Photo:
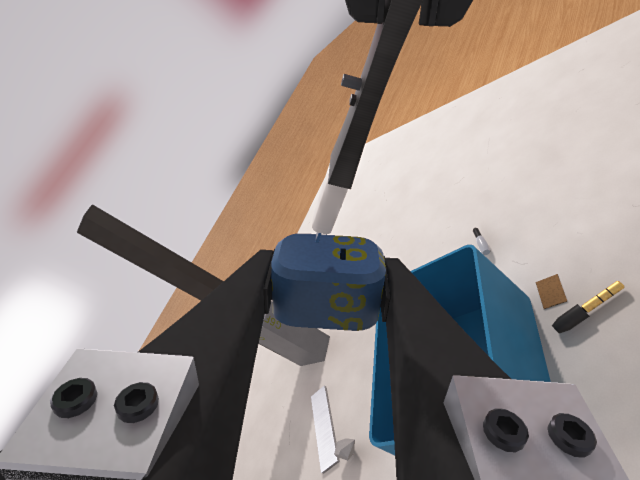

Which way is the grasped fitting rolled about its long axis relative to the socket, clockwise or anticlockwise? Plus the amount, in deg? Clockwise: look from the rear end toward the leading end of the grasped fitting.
Anticlockwise, 1°
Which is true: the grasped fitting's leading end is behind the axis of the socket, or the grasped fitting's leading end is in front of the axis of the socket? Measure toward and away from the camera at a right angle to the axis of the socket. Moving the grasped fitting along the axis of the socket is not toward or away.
Behind
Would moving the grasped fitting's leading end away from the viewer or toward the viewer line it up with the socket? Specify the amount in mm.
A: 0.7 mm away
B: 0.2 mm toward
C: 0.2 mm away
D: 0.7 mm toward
D
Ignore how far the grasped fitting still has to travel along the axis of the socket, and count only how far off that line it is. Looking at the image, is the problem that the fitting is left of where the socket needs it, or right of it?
It's left of it.
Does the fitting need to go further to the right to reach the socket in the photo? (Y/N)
Y
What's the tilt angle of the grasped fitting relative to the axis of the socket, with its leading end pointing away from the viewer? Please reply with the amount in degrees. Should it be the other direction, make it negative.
17
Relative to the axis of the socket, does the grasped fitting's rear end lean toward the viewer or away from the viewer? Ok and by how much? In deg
Toward, 17°
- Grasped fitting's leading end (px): (317, 236)
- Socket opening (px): (343, 253)
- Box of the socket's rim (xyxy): [340, 248, 346, 260]
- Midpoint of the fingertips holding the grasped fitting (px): (401, 24)
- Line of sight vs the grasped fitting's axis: 43°
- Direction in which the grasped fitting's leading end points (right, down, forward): [-0.24, 0.64, 0.73]
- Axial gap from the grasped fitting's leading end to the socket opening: 4.2 mm
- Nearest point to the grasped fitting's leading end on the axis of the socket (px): (344, 239)
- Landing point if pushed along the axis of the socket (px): (316, 250)
